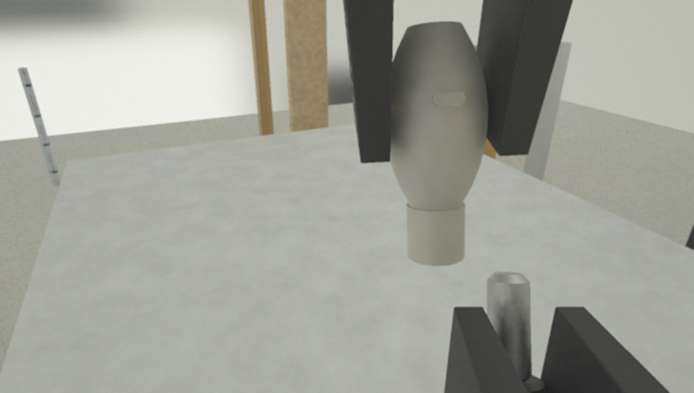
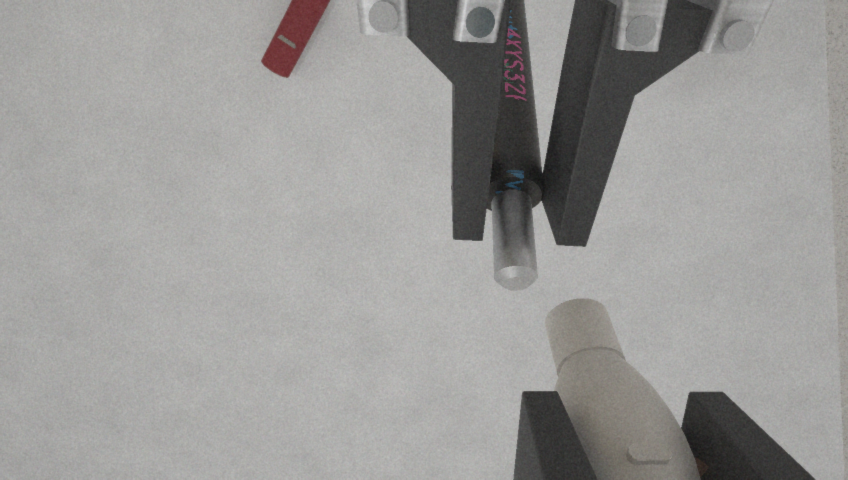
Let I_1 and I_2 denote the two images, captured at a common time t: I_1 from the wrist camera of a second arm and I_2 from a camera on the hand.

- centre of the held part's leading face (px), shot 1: (435, 256)
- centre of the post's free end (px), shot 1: (507, 273)
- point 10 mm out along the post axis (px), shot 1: (506, 227)
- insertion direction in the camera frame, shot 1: [0.00, 1.00, -0.06]
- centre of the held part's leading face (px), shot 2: (575, 318)
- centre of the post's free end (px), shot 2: (516, 284)
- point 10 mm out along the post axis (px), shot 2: (518, 329)
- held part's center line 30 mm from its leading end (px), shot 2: (617, 453)
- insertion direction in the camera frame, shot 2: [0.05, -0.83, 0.56]
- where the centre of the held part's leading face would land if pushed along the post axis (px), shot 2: (574, 305)
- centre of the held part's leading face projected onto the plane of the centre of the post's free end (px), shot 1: (435, 269)
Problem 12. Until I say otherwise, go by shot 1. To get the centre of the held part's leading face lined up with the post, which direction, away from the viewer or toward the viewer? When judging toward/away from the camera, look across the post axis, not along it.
toward
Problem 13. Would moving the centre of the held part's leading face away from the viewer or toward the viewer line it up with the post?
toward
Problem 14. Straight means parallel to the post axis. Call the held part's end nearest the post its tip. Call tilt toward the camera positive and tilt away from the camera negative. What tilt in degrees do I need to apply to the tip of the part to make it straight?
+16°
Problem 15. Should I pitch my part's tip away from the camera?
No.
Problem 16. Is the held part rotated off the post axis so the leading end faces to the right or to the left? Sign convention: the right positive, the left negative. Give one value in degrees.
-1
